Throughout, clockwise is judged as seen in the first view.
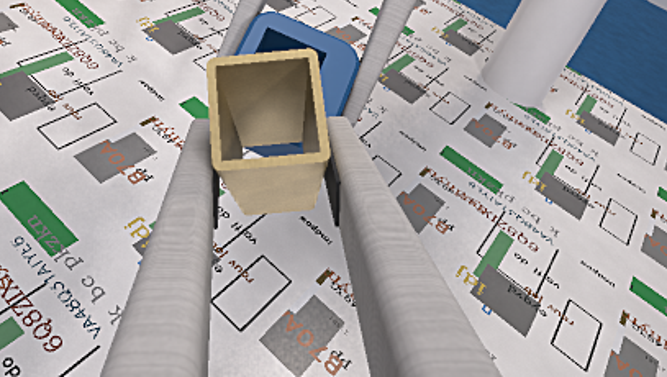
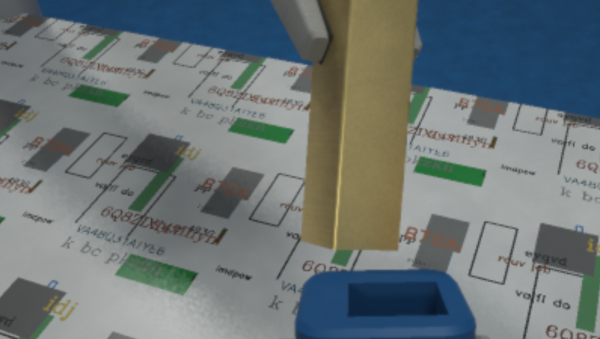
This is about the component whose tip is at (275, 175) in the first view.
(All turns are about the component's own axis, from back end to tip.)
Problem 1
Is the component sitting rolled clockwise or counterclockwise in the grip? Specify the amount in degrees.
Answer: Counterclockwise, 4°
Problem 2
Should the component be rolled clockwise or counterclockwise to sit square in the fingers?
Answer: Clockwise
